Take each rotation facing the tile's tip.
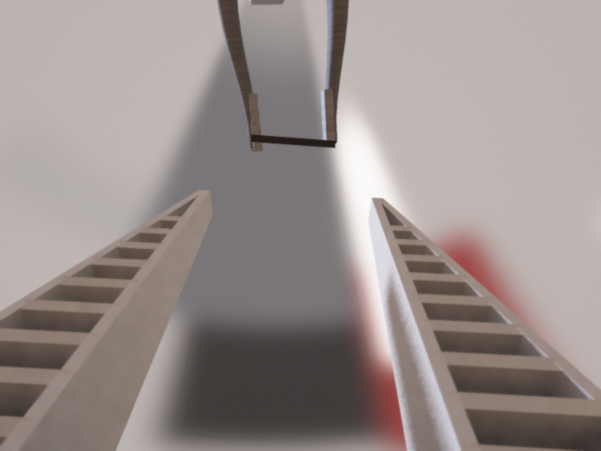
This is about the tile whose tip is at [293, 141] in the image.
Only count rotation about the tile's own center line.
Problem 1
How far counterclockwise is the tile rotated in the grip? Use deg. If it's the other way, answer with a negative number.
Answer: -8.4
